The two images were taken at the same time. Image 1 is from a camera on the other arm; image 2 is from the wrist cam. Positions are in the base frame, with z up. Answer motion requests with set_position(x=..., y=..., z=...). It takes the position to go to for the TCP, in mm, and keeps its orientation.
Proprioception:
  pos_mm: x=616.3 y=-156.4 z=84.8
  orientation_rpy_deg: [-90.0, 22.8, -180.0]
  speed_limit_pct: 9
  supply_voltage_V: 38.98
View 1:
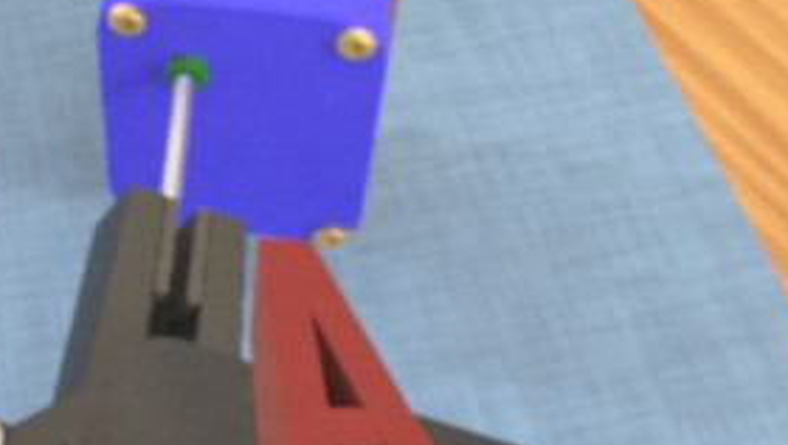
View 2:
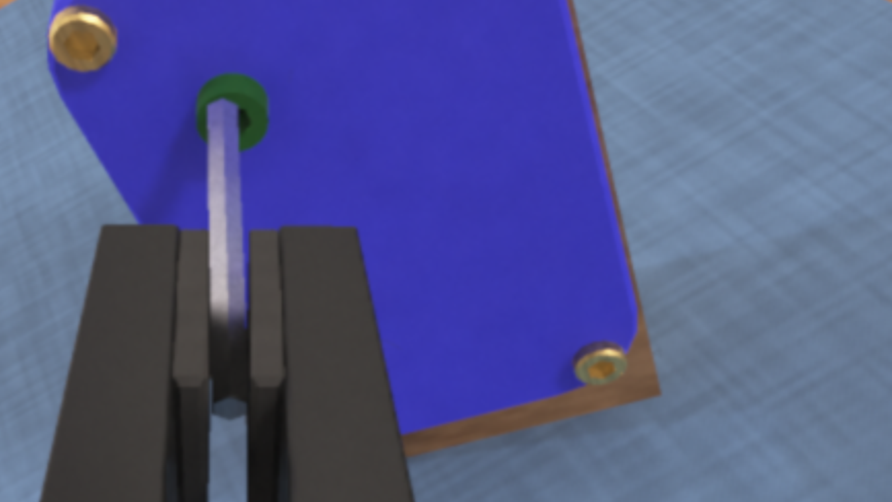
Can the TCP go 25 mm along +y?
set_position(x=616.3, y=-131.4, z=84.8)
